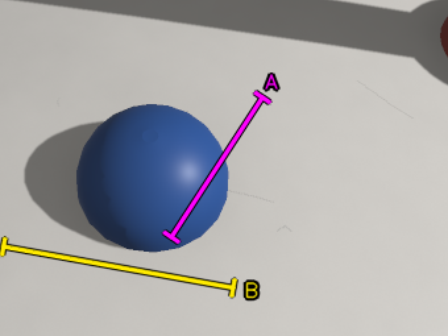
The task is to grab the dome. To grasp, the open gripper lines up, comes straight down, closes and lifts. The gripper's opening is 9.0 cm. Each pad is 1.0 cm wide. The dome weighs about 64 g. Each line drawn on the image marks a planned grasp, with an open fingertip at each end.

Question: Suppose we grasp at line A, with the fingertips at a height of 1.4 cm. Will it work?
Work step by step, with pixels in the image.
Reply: Open fingertips: [171, 237] and [262, 97]
Way in: a finger hits the dome at [161, 229].
Answer: No
